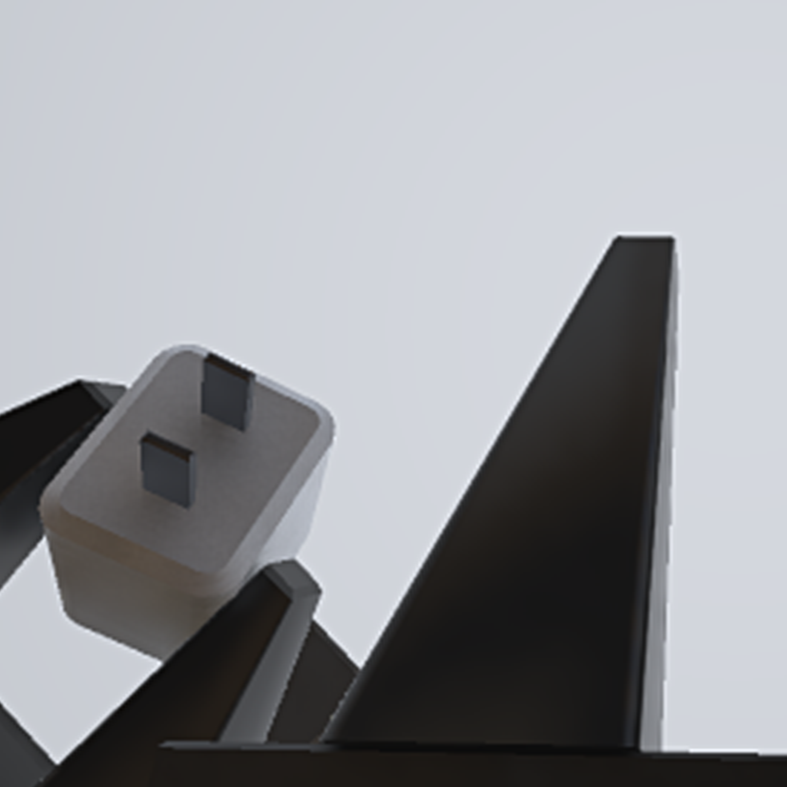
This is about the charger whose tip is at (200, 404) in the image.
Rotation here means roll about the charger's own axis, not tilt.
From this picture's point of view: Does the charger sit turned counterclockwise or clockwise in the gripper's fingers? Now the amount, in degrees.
21° counterclockwise

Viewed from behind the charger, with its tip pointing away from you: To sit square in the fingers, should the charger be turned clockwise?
No

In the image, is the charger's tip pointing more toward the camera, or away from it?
Toward
